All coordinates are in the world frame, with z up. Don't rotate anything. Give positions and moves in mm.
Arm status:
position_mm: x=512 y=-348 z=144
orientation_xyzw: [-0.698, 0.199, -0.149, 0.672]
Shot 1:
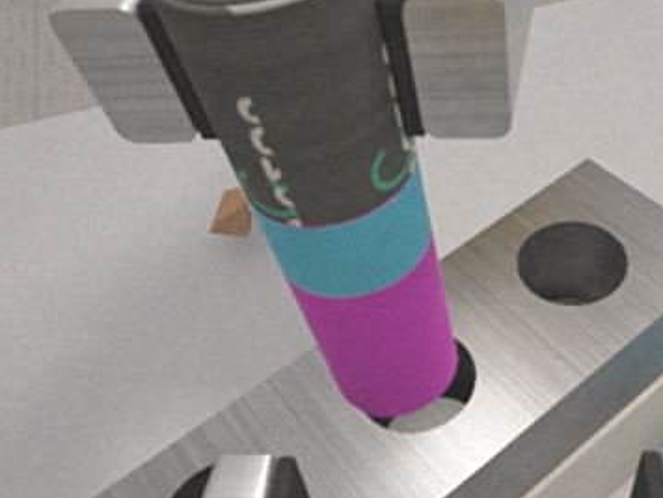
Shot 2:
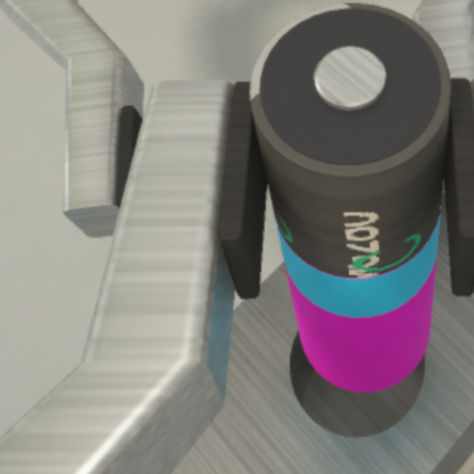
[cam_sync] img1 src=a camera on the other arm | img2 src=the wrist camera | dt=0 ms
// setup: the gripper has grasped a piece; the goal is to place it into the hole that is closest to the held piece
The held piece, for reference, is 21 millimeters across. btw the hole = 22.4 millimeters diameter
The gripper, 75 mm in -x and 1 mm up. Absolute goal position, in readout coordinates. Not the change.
x=437 y=-348 z=145
